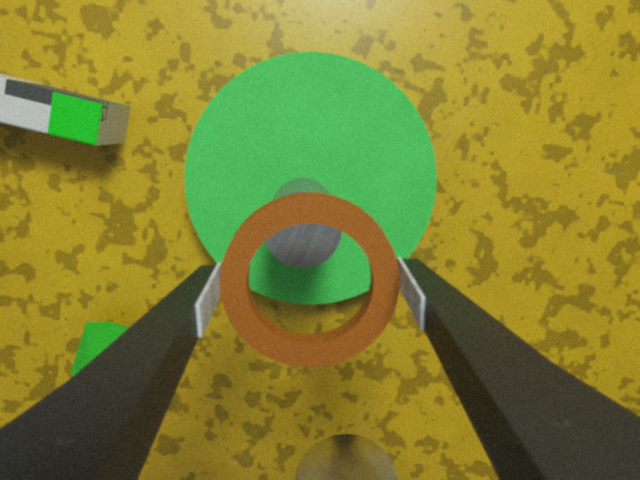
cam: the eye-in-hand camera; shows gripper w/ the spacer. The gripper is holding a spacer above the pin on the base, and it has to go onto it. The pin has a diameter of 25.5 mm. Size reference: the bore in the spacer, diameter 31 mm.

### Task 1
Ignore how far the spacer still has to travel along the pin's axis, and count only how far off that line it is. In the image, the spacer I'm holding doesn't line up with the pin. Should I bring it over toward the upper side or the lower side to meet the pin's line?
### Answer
upper

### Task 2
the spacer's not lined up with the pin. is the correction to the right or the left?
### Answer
to the left
